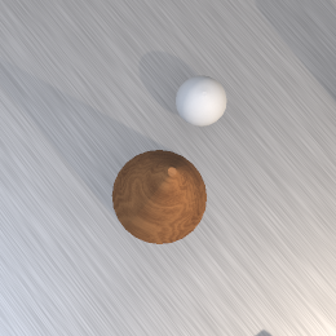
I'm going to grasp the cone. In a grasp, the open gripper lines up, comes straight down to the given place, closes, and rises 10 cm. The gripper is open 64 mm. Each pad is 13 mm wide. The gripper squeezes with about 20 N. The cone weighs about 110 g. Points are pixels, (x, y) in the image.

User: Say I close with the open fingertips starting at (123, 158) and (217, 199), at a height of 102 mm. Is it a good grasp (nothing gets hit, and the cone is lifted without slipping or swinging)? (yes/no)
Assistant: yes
